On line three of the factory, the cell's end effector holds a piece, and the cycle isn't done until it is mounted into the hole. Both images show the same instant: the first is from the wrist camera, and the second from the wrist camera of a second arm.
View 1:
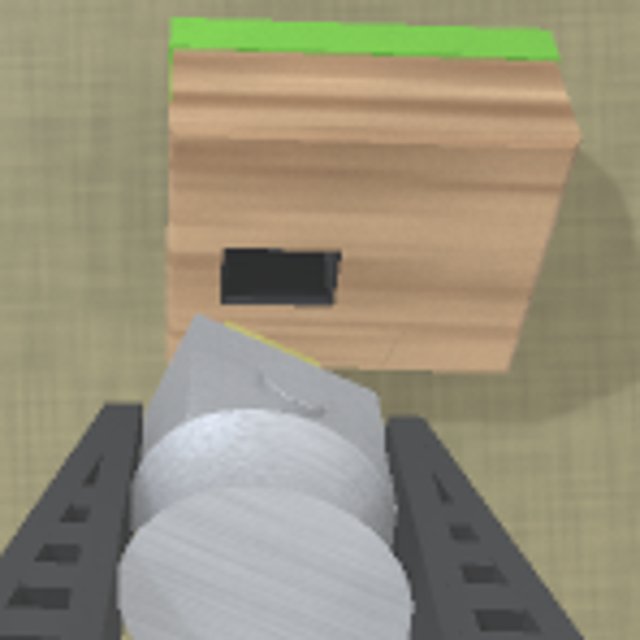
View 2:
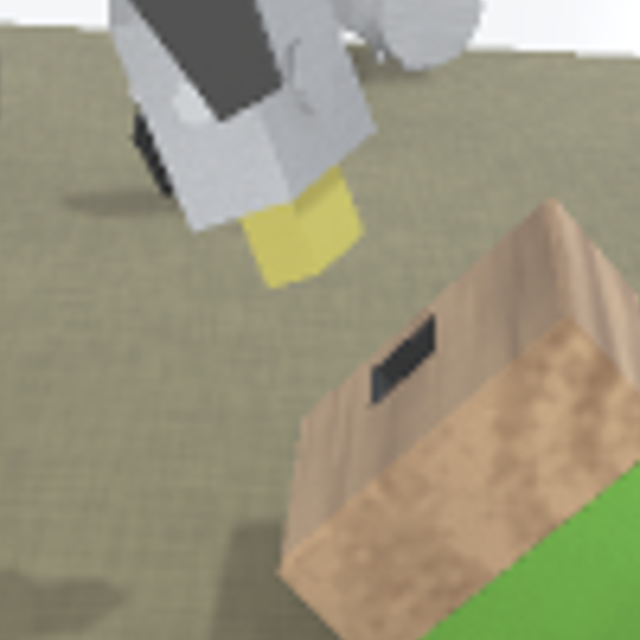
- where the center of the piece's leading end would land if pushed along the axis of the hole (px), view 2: (401, 354)
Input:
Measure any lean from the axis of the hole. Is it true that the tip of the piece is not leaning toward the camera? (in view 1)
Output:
Yes
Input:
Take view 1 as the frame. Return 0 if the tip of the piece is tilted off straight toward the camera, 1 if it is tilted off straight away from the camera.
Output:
1
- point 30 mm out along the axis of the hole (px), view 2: (238, 182)
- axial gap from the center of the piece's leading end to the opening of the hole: 16 mm
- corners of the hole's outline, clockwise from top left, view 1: (227, 251), (335, 254), (328, 303), (224, 300)
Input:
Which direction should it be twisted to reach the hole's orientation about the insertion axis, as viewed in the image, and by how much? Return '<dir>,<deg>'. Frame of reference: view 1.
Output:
counterclockwise,23.1
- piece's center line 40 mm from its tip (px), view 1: (263, 544)
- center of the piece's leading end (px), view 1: (259, 363)
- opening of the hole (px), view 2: (402, 361)
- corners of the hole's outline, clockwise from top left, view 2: (376, 367), (430, 319), (430, 355), (373, 404)
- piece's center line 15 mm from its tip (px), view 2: (271, 145)
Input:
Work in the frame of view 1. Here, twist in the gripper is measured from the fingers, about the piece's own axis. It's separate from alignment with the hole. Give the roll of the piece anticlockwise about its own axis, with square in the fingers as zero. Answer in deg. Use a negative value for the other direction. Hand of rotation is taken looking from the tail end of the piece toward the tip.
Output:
-23.0
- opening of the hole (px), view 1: (279, 277)
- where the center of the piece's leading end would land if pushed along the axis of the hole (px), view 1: (256, 278)
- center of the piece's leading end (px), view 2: (316, 261)
